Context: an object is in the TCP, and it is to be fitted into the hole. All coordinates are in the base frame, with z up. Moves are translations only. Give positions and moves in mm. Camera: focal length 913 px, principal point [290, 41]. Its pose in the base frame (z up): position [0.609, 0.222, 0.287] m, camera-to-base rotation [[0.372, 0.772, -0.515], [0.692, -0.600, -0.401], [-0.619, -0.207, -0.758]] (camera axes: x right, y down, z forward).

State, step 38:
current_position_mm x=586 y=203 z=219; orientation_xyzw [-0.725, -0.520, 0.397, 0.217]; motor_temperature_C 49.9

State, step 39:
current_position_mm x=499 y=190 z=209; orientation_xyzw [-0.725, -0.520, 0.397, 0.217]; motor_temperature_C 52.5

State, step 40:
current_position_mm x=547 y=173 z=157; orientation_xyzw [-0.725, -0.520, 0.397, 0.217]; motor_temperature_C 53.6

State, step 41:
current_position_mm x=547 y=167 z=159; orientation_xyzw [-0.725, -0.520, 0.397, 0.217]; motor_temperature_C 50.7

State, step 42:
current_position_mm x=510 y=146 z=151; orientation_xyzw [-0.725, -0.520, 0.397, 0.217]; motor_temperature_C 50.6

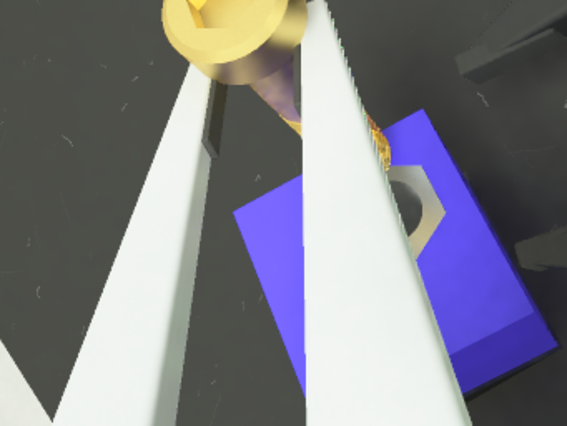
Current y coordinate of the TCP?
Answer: 146

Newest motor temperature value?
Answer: 50.6 C

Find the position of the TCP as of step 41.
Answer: x=547 y=167 z=159

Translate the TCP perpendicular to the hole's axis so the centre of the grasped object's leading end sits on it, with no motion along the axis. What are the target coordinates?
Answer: x=526 y=146 z=151

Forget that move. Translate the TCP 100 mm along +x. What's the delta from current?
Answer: x=100 y=0 z=0
